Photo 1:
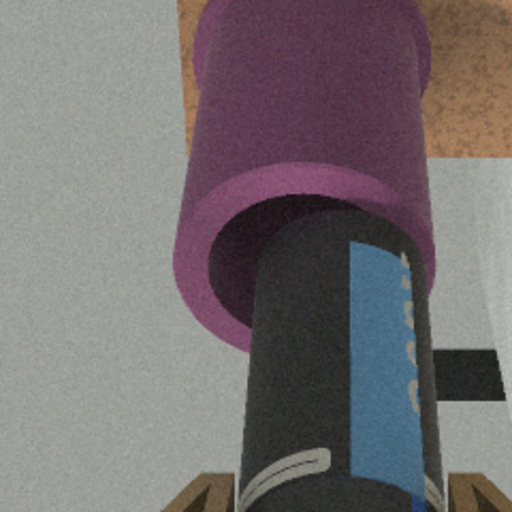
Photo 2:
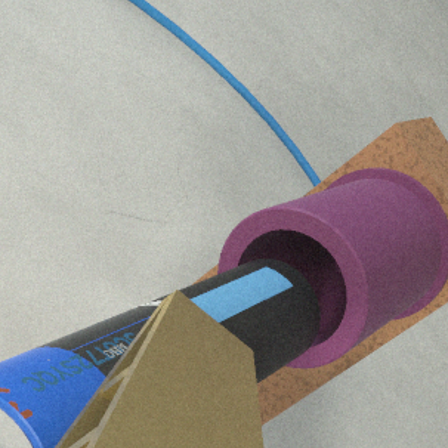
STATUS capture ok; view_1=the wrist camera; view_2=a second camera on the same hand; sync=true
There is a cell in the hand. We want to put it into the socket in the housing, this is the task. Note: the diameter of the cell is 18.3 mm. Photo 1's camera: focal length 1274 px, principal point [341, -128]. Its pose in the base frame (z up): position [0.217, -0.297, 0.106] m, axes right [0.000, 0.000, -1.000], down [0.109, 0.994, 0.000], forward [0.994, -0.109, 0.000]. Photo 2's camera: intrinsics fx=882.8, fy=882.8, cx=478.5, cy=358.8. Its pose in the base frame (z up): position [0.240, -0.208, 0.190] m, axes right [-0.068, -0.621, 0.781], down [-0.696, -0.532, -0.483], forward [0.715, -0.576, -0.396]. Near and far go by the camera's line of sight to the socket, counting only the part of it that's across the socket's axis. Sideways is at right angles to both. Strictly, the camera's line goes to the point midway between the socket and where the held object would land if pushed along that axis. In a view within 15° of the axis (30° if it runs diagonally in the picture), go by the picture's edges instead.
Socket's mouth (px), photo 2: [290, 290]
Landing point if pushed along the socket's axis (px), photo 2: [277, 307]
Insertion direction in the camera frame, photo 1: [0.00, -0.44, 0.90]
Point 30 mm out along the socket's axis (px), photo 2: [191, 339]
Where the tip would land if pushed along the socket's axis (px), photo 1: [341, 262]
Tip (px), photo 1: [341, 273]
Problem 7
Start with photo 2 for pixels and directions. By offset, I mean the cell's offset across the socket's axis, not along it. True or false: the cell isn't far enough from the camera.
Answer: False
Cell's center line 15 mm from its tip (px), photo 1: [341, 384]
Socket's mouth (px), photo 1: [304, 270]
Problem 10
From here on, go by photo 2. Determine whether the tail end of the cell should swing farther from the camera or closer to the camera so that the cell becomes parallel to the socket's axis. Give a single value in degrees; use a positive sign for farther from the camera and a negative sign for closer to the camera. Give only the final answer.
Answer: 0.0
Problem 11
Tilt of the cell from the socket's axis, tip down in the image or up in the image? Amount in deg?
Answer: 0.0 deg
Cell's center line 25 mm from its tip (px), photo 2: [191, 352]
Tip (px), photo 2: [273, 309]
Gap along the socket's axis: 1.7 mm
